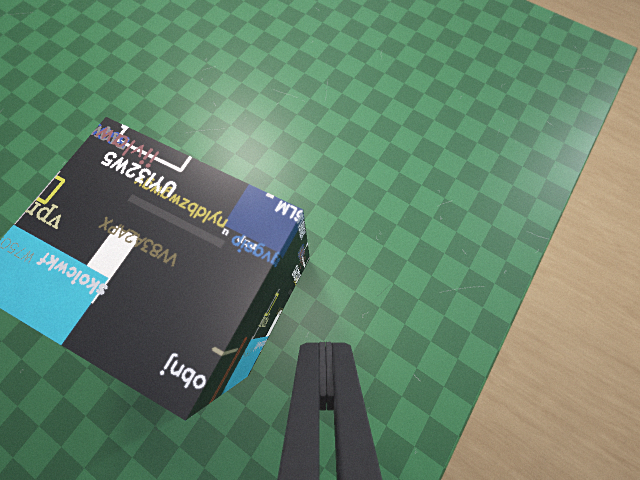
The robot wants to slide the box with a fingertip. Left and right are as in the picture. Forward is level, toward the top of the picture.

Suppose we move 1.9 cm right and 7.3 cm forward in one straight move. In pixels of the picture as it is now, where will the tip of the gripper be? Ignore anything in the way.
[365, 177]

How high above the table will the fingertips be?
5.8 cm

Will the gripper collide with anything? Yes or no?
No

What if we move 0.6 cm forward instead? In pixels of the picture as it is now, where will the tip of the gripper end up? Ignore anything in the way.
[325, 331]

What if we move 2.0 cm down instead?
[324, 344]

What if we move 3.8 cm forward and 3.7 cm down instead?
[323, 267]
